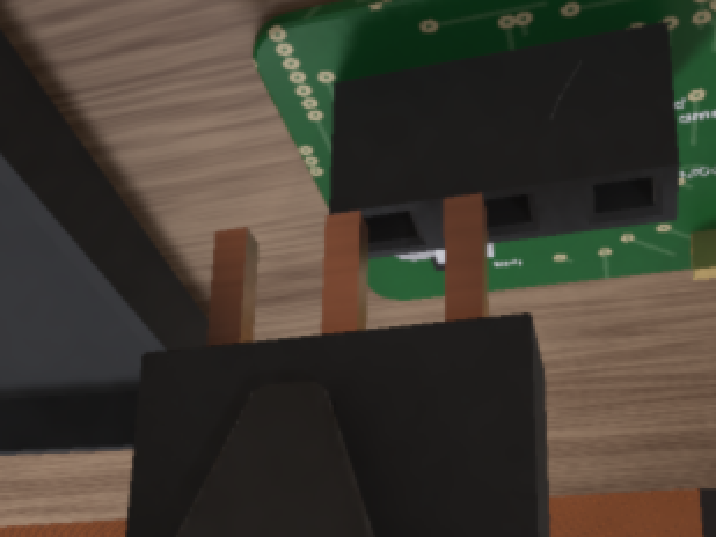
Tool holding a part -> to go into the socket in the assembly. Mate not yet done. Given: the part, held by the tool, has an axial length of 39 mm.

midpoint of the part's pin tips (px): x=347, y=222
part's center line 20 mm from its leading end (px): x=341, y=405
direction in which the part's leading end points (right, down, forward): [0.05, -0.95, 0.30]
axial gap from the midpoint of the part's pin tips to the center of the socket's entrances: 2 mm
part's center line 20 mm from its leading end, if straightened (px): x=341, y=405

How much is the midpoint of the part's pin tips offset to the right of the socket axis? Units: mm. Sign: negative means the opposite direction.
-16

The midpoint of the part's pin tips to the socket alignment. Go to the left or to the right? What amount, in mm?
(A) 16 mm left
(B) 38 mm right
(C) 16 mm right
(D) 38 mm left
C

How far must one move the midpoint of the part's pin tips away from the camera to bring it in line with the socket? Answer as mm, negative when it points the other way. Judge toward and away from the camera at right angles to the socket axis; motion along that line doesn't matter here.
+3

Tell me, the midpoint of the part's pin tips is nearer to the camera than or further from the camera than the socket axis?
nearer

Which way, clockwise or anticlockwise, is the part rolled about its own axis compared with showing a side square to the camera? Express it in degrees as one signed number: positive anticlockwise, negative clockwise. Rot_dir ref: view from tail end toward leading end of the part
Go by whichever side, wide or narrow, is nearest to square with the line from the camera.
+16
